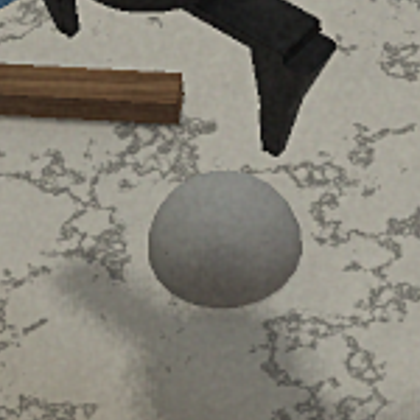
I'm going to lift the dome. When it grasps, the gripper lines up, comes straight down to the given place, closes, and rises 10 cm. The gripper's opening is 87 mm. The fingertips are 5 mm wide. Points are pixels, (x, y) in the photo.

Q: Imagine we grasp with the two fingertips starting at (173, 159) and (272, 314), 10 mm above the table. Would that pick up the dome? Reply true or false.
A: true
